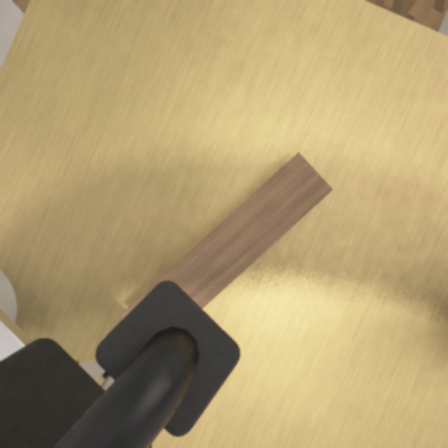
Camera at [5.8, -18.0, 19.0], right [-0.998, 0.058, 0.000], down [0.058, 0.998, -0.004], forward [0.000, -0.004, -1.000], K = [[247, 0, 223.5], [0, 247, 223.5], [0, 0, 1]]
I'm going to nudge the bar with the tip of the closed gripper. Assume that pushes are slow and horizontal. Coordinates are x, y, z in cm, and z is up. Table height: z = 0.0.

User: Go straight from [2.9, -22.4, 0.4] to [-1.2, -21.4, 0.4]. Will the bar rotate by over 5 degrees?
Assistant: Yes
